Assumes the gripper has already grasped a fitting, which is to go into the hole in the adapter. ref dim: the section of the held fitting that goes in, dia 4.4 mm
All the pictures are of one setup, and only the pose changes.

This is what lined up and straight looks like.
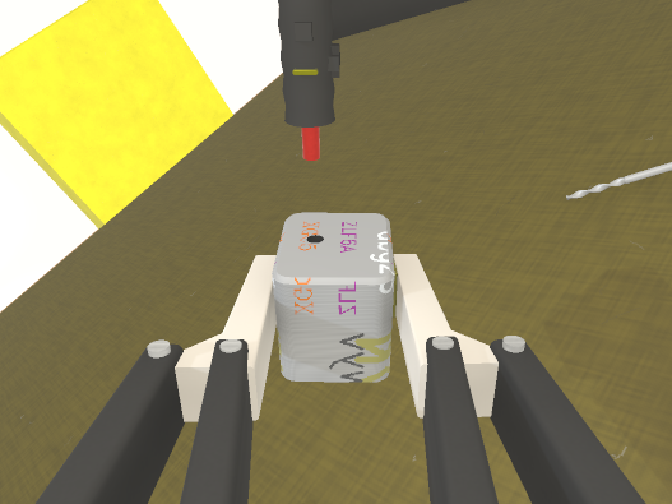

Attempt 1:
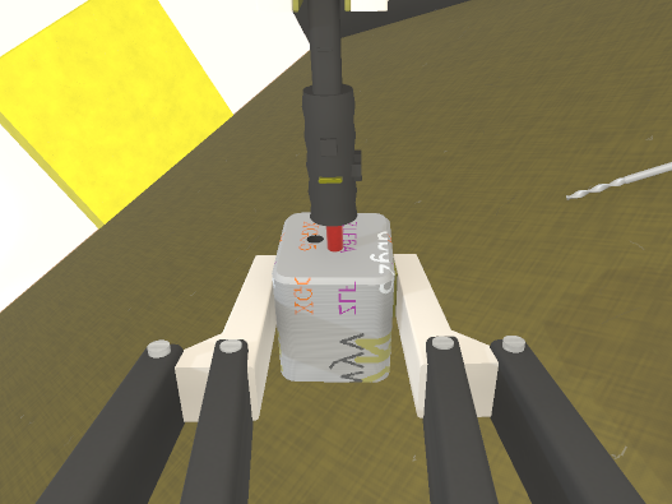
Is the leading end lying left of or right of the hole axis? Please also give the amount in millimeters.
5.4 mm right
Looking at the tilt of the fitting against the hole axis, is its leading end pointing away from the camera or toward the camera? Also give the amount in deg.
0°
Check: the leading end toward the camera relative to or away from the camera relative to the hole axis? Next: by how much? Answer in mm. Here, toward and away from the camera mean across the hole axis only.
5.6 mm toward
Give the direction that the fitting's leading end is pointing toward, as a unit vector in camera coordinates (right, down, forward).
[0.03, 0.82, 0.56]

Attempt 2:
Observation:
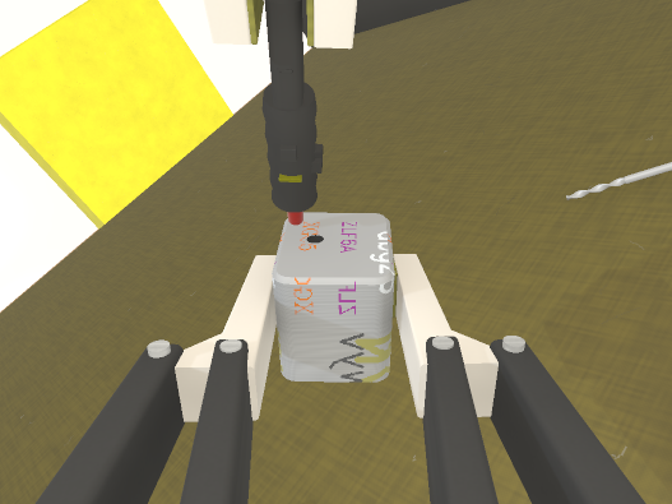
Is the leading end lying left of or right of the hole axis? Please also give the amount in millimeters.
5.2 mm left
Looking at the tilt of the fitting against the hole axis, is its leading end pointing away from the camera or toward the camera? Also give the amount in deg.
22° away
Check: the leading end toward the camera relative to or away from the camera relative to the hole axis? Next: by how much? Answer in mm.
6.4 mm away
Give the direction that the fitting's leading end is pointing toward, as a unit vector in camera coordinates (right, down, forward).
[-0.04, 0.56, 0.83]

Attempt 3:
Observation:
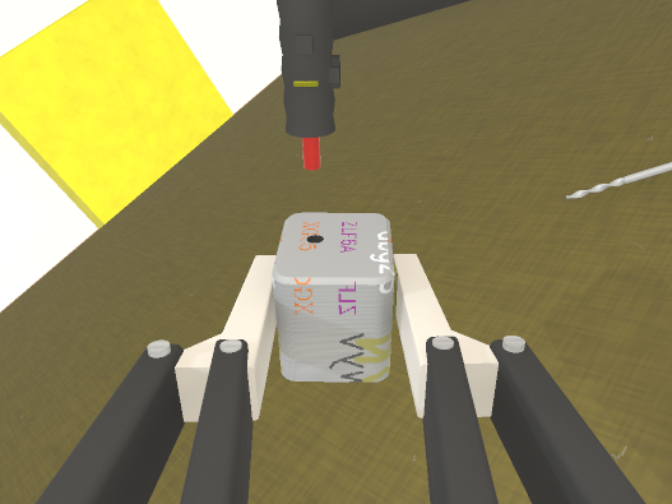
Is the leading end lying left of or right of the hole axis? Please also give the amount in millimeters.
0.0 mm
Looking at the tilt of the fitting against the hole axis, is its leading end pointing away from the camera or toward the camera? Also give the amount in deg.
0°
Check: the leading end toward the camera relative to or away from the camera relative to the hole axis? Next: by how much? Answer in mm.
0.1 mm away
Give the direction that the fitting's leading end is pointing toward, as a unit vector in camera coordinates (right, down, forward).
[0.01, 0.82, 0.57]

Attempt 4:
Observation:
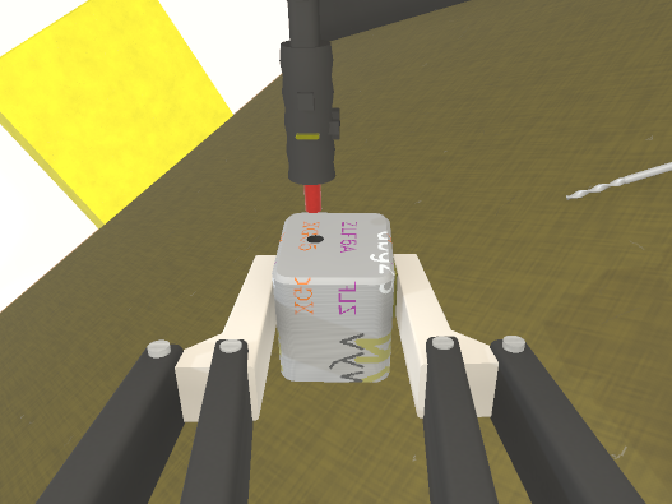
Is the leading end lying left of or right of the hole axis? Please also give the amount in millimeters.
0.1 mm left
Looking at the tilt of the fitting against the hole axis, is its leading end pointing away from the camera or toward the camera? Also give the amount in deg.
0°
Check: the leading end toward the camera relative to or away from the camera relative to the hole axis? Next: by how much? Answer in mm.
0.1 mm away
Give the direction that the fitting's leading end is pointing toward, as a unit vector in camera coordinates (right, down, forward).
[0.01, 0.83, 0.56]

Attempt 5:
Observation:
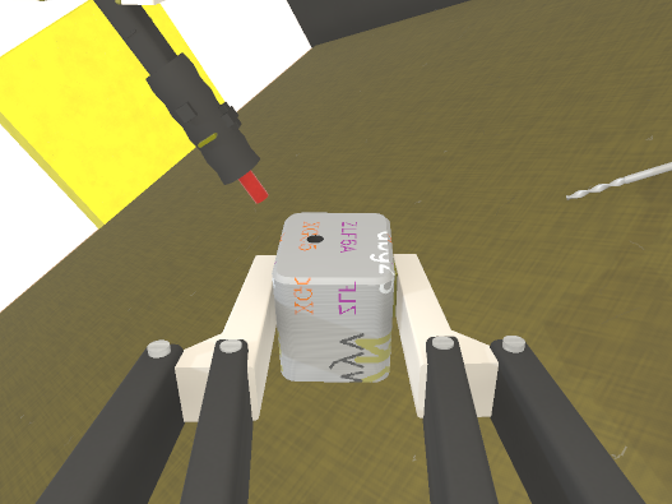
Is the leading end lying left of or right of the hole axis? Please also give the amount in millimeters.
14.0 mm left
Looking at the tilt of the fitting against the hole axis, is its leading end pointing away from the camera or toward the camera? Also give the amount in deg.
5° toward
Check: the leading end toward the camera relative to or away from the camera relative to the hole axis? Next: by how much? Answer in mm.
10.6 mm away
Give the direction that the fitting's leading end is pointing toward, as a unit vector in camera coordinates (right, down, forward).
[0.51, 0.71, 0.48]

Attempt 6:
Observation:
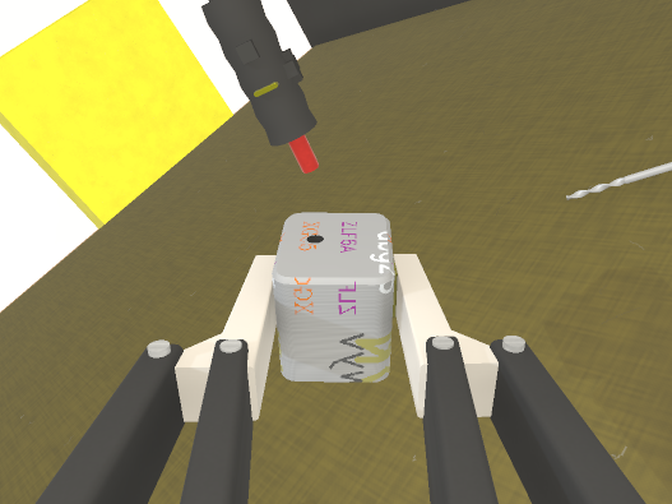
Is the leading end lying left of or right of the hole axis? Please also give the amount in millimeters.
0.2 mm left
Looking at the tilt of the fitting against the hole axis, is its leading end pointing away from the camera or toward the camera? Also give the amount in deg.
2° toward
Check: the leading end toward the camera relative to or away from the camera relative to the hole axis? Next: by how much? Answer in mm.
5.8 mm toward
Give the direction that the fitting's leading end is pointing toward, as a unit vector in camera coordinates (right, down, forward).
[0.40, 0.76, 0.51]

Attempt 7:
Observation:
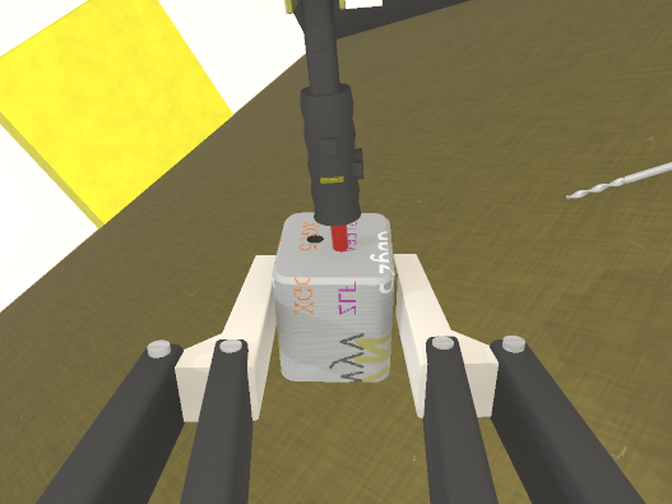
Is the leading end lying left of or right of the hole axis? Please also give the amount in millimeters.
6.9 mm right
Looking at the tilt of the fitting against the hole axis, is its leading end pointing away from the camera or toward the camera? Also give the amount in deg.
0°
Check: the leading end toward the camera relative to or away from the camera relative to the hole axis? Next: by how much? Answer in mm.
5.6 mm toward
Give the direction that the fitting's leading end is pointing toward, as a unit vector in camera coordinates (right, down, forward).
[0.08, 0.82, 0.56]
